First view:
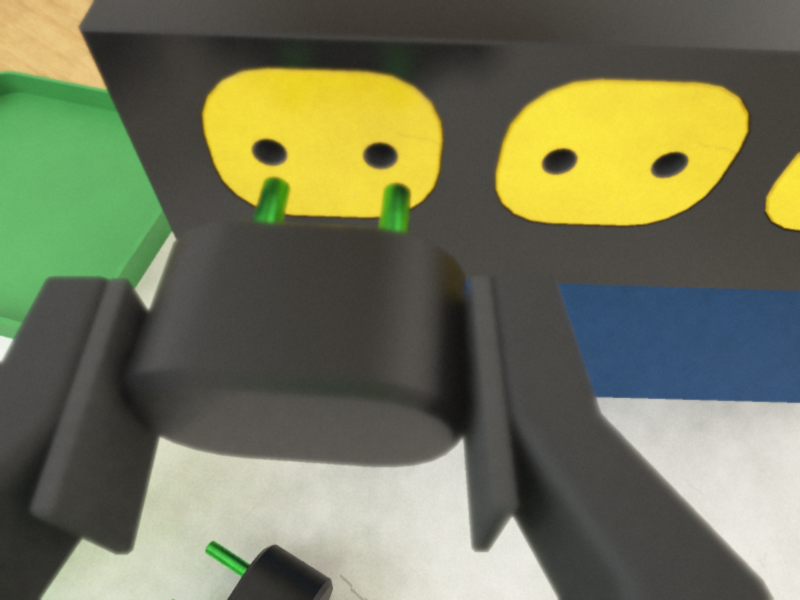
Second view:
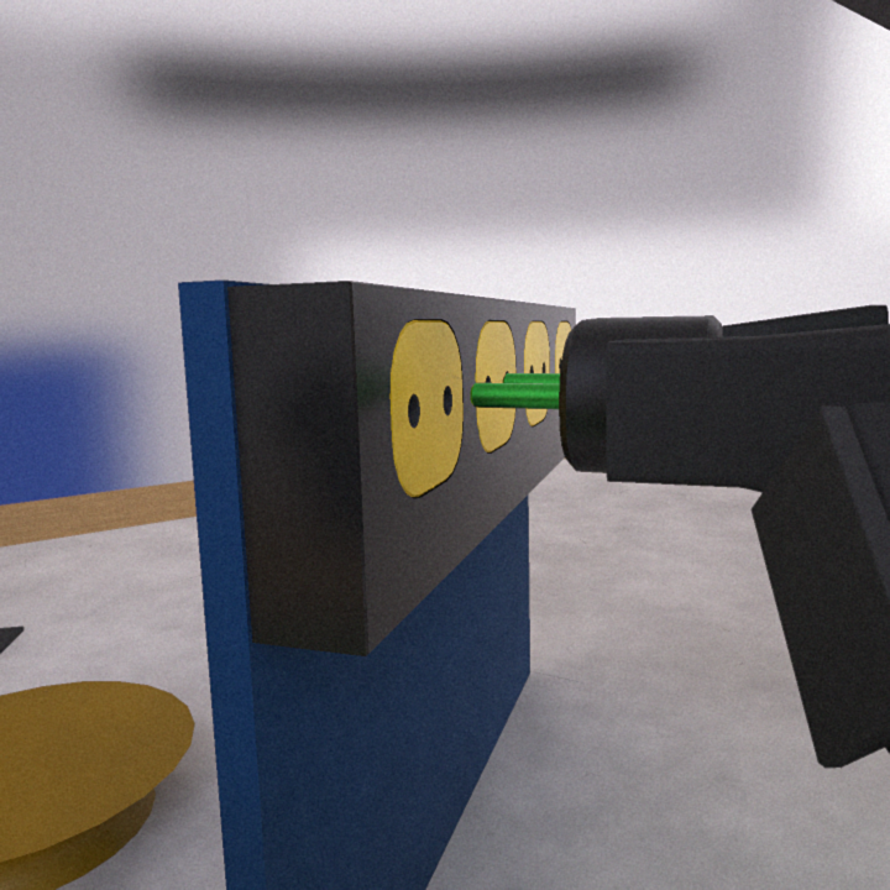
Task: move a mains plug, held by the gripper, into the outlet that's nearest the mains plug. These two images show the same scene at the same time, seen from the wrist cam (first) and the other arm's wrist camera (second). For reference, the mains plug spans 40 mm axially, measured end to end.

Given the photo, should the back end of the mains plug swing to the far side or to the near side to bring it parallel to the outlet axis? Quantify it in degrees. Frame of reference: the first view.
near side, 1 deg
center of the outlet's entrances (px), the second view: (432, 405)
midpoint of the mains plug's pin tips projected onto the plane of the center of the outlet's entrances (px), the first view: (341, 142)
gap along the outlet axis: 10.6 mm
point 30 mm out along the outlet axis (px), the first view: (306, 299)

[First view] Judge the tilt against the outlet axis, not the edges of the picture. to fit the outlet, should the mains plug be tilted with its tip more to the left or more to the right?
left

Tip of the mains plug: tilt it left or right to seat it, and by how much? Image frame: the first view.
Left by 3°
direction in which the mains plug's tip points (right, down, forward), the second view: [-0.93, -0.04, 0.36]

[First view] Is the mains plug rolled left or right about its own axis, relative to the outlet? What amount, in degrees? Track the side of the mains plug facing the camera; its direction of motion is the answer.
left, 1 deg
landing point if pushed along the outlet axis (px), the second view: (436, 389)
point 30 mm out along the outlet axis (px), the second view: (592, 406)
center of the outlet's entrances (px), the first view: (325, 154)

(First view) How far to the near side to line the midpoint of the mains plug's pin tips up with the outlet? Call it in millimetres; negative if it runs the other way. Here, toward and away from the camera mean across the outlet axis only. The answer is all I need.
-3.3
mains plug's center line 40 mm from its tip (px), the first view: (294, 430)
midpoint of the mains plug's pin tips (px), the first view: (337, 187)
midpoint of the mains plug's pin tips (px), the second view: (490, 389)

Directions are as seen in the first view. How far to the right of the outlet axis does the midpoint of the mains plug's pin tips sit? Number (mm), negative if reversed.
2.6
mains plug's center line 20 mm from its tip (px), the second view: (596, 390)
